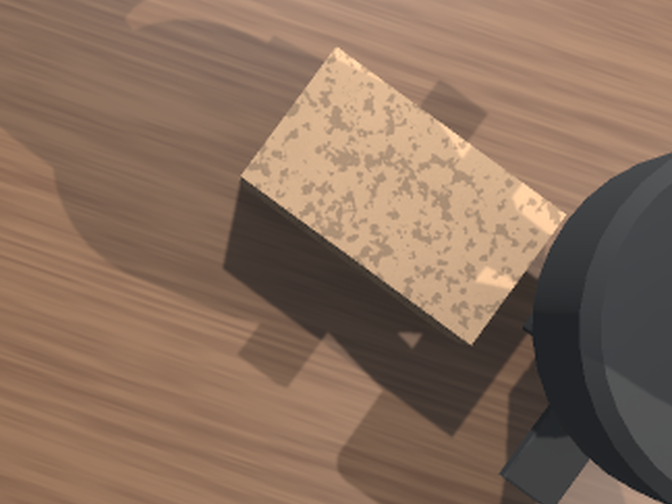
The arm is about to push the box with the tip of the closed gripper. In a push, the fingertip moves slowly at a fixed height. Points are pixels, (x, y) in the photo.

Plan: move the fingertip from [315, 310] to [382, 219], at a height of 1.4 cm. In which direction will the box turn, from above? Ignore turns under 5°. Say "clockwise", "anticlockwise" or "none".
none
